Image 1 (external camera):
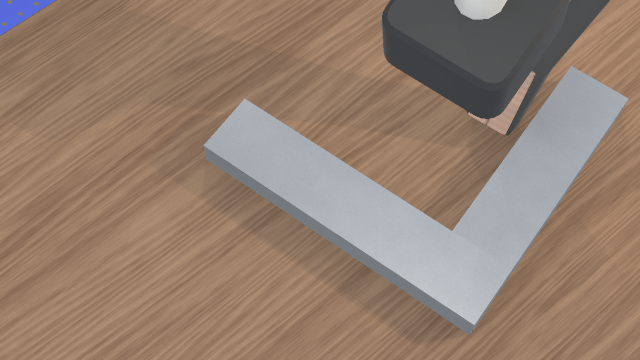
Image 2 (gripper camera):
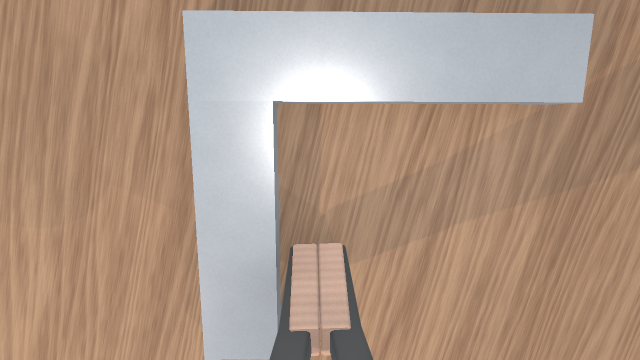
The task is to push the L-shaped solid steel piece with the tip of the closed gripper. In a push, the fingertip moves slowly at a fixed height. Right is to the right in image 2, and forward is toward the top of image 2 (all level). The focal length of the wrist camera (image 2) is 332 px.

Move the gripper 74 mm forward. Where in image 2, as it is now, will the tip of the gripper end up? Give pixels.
[317, 43]

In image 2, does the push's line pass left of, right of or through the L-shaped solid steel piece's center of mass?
Through it

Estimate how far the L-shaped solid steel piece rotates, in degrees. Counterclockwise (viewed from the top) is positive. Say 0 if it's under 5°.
0

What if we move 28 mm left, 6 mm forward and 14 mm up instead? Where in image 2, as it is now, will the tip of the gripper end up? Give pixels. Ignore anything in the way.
[229, 259]

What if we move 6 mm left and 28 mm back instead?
[301, 329]

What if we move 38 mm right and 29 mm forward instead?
[426, 178]
